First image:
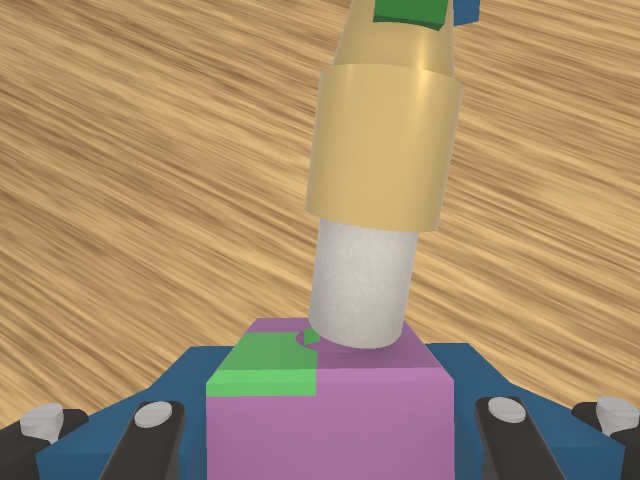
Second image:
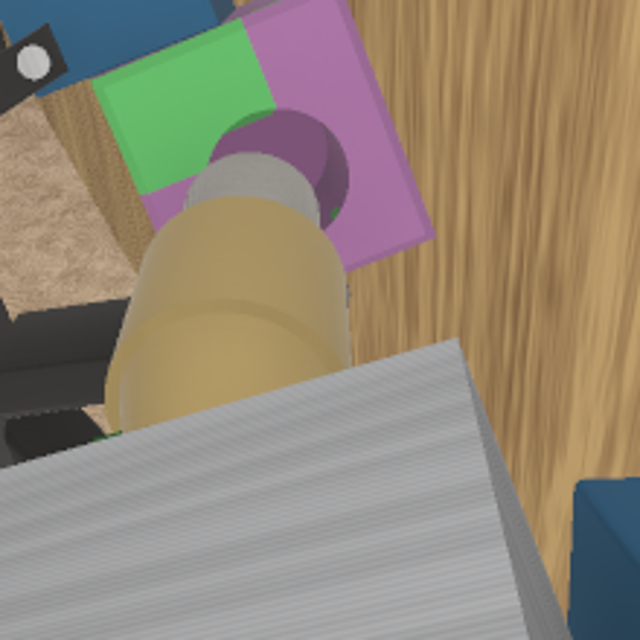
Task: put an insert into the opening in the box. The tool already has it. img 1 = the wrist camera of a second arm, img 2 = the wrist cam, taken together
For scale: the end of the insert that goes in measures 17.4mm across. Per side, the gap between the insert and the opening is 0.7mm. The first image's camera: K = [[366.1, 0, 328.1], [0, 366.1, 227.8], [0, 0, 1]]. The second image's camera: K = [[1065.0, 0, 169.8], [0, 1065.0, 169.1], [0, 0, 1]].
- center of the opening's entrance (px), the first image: [342, 336]
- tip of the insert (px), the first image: [354, 325]
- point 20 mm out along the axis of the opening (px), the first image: [341, 236]
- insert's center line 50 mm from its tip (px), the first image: [396, 37]
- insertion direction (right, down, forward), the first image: [0.01, 1.00, 0.01]
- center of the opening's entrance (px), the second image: [277, 179]
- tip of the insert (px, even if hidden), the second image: [251, 212]
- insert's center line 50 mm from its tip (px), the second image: [221, 456]
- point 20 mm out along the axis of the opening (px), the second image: [294, 215]
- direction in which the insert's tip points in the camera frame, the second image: [0.12, -0.39, 0.91]
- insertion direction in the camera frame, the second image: [0.01, -0.20, 0.98]
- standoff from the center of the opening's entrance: 3.5 mm
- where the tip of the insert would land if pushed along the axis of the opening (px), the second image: [249, 206]
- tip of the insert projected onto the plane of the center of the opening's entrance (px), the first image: [354, 344]
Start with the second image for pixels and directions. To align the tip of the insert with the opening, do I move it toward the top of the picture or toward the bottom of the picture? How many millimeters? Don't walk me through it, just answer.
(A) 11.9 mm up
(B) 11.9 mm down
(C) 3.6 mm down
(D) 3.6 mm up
D
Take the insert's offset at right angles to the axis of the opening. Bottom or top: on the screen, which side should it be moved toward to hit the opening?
top
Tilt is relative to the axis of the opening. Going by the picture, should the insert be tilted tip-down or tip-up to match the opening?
tip-down
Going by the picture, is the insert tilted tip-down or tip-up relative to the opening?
tip-up
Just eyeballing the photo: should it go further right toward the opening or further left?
It should go further right.
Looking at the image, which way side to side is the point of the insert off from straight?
Right
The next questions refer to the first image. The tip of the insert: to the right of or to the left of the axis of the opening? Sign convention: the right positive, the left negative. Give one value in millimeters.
2.2
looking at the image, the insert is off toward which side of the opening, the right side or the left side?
the right side
